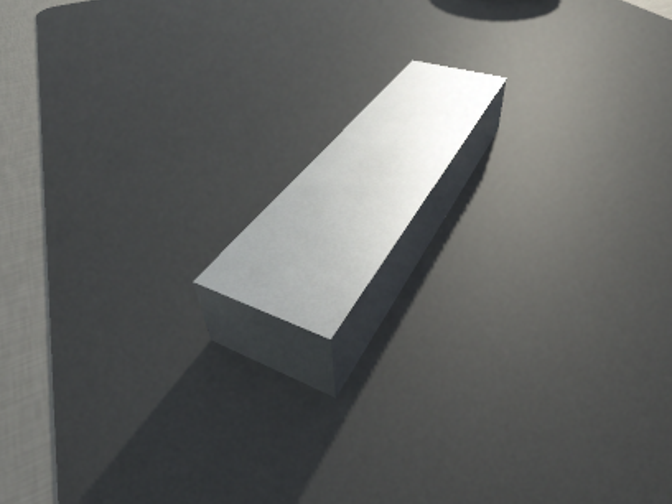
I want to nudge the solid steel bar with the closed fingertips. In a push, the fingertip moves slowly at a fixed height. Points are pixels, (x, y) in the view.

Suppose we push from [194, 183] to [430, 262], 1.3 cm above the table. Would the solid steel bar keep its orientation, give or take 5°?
No
